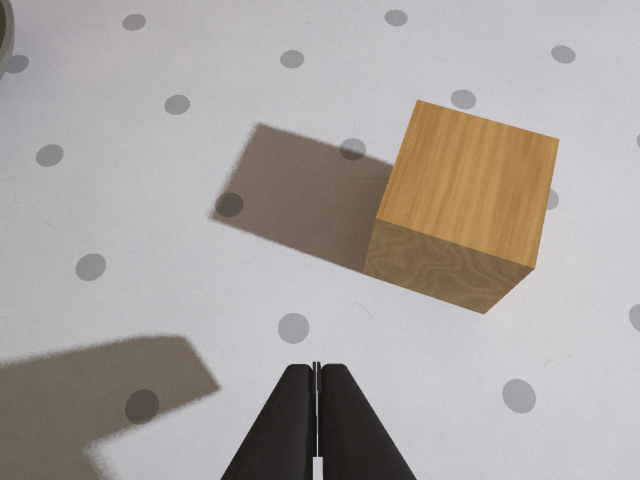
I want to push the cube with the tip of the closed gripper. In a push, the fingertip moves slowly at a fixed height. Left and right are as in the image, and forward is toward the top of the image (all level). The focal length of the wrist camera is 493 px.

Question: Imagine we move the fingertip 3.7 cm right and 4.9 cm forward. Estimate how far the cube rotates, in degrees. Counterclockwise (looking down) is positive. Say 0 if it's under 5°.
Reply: 0
